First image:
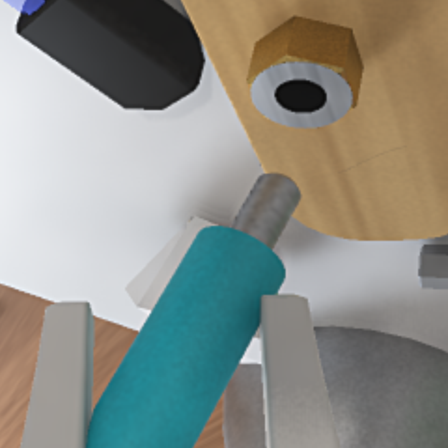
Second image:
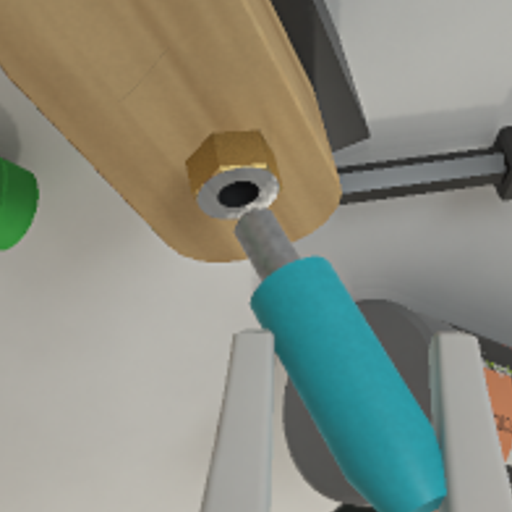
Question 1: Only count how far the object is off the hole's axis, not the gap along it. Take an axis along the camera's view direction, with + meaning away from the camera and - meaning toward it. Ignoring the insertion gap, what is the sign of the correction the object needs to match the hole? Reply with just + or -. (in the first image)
-

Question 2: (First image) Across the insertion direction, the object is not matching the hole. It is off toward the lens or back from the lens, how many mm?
Back from the lens, 6 mm.

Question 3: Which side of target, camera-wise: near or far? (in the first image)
Far.

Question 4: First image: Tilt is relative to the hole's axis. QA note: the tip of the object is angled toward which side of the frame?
Right

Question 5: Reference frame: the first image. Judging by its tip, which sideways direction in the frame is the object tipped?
Right
